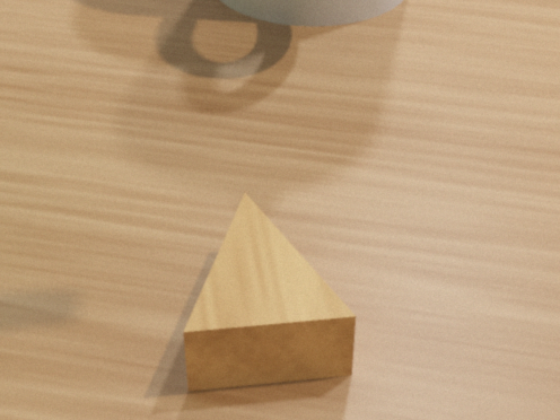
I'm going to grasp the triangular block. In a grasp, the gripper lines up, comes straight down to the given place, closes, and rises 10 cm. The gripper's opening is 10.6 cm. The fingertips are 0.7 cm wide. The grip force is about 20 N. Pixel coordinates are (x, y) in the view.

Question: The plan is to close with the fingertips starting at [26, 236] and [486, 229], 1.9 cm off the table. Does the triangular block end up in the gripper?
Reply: No.
